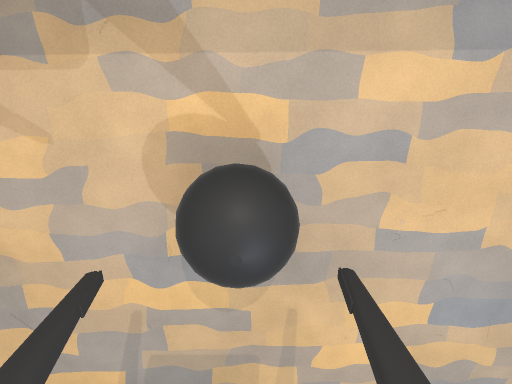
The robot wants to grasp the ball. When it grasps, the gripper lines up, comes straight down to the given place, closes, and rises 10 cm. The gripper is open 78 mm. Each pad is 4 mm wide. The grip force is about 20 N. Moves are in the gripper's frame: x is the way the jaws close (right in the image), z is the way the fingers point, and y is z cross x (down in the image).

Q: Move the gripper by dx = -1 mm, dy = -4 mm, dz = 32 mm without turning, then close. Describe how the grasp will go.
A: It's held firmly, and lifts cleanly.
